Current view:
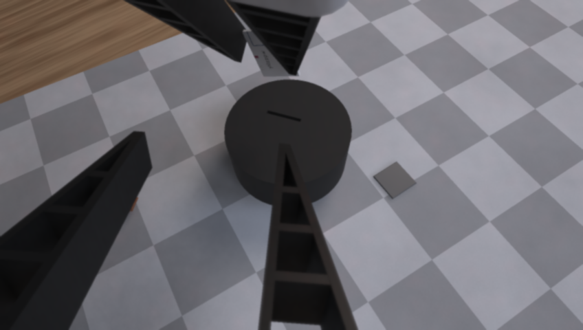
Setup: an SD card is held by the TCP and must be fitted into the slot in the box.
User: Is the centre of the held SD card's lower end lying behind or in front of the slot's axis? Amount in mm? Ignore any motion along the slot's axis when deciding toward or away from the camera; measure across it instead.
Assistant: Behind, 0.9 mm
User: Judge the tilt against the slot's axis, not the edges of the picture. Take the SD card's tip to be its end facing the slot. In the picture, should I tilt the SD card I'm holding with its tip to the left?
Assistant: Yes
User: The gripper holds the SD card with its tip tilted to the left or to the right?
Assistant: The tip is tilted to the right.
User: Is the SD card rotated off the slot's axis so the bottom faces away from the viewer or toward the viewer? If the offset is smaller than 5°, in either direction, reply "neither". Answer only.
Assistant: Toward
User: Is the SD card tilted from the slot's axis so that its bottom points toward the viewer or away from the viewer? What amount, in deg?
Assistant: Toward, 8.4°
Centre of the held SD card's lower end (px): (281, 75)
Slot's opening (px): (283, 116)
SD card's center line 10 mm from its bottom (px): (276, 62)
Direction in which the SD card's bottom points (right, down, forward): [0.31, 0.57, 0.76]
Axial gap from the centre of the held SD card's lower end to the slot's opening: 38.4 mm
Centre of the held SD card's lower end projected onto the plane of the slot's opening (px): (284, 114)
